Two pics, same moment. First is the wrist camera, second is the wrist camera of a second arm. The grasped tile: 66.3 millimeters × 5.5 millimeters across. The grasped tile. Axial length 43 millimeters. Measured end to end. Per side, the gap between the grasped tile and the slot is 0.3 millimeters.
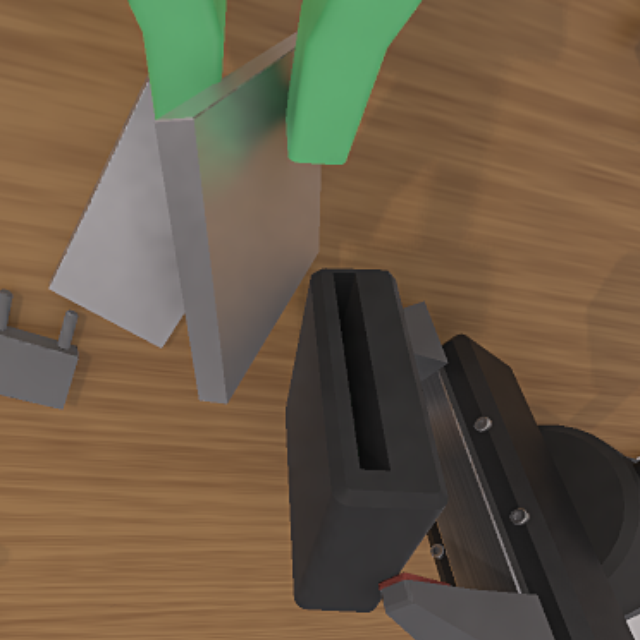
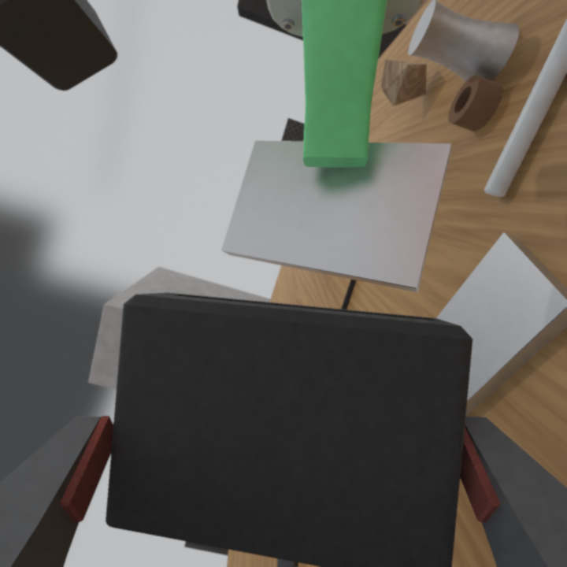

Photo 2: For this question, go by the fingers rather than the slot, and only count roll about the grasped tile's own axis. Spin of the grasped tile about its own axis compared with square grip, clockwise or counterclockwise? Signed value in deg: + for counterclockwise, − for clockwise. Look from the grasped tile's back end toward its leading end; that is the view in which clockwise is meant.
-20
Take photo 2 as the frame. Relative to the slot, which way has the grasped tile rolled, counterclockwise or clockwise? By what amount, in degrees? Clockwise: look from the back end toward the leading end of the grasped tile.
clockwise, 19 degrees
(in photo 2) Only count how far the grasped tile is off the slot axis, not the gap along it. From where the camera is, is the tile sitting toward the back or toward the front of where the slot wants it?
back
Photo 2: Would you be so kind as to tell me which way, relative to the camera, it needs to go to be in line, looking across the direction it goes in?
Toward the camera
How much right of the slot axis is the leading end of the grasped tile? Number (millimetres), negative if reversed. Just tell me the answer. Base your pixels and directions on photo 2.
1.6
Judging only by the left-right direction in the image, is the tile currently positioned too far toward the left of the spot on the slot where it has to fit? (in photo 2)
No
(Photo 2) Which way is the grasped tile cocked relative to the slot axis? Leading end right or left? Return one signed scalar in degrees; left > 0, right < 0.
10
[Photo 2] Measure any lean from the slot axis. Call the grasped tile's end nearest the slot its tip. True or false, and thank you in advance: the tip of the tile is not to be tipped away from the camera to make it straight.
False
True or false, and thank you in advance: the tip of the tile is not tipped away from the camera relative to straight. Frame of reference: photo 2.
True
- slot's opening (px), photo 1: (357, 357)
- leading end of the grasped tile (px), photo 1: (268, 315)
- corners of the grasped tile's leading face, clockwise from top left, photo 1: (297, 252), (318, 252), (227, 404), (199, 401)
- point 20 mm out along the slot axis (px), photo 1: (381, 279)
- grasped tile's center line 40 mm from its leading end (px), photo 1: (258, 87)
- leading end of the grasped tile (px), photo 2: (308, 269)
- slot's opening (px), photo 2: (299, 306)
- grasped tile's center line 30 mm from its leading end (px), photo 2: (332, 182)
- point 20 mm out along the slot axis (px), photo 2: (306, 228)
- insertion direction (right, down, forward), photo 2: [-0.09, 1.00, 0.01]
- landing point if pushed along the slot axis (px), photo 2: (305, 302)
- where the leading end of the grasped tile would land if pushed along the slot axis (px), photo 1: (263, 353)
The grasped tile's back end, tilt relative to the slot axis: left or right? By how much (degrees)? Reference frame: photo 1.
left, 10 degrees
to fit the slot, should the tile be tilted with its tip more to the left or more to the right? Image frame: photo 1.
left
